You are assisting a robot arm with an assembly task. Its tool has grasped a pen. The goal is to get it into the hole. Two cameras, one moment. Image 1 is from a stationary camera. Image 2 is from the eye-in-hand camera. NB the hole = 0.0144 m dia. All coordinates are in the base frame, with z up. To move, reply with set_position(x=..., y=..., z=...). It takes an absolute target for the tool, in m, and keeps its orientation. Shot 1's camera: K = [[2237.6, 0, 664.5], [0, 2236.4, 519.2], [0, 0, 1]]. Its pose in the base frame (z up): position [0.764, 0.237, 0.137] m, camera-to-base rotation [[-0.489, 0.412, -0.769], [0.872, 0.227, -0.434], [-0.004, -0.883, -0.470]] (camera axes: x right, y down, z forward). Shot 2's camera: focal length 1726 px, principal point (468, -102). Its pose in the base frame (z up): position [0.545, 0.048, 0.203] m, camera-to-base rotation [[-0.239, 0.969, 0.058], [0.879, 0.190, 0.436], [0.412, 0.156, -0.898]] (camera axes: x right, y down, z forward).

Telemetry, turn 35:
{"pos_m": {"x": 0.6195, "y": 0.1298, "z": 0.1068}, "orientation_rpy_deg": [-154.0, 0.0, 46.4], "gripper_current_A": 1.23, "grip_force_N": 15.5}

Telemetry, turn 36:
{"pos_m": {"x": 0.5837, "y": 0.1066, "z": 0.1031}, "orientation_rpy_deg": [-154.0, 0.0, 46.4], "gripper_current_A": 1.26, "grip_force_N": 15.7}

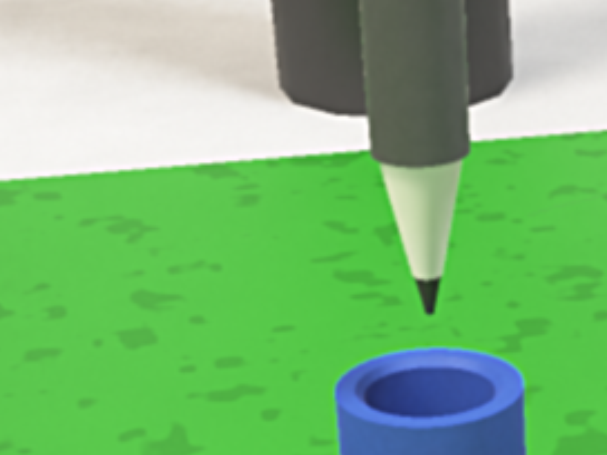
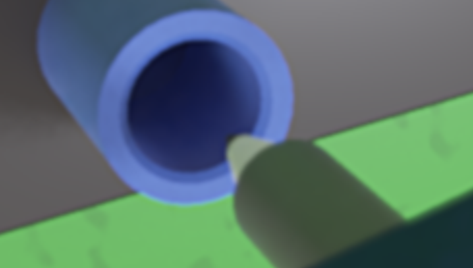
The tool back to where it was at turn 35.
set_position(x=0.6195, y=0.1298, z=0.1068)
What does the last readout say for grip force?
15.7 N
